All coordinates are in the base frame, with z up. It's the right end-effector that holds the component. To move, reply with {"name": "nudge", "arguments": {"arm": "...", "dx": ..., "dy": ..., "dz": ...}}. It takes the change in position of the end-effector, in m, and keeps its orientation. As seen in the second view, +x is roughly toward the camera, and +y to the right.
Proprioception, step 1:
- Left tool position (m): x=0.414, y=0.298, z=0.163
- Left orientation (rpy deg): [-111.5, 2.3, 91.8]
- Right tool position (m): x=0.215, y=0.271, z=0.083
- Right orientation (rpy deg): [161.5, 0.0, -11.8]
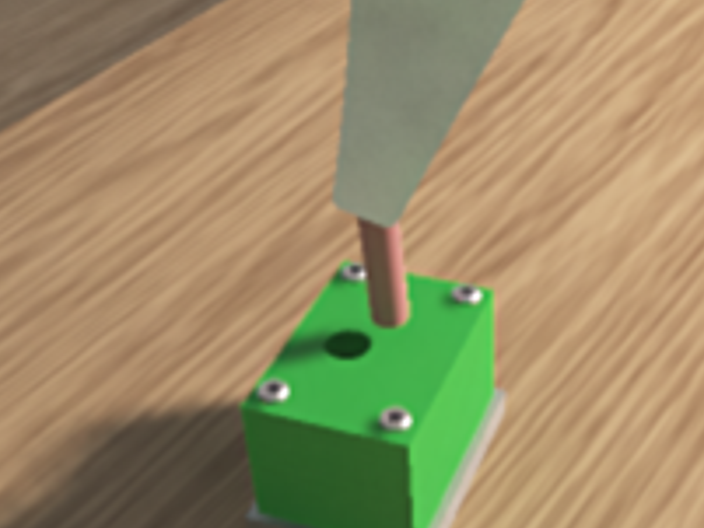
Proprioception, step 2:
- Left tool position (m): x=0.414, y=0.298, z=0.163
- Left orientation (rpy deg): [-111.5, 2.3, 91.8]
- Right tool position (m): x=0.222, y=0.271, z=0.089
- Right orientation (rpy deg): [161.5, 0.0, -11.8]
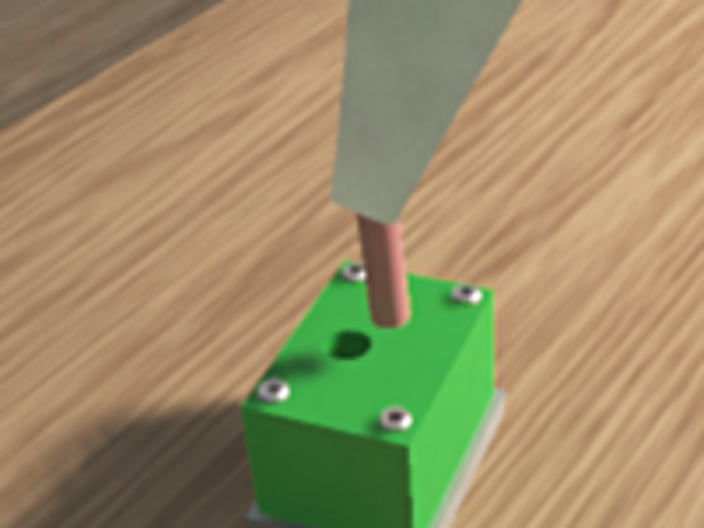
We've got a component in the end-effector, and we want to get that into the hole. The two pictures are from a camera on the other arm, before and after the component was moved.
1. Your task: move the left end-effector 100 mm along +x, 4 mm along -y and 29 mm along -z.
{"name": "nudge", "arguments": {"arm": "left", "dx": 0.100, "dy": -0.004, "dz": -0.029}}
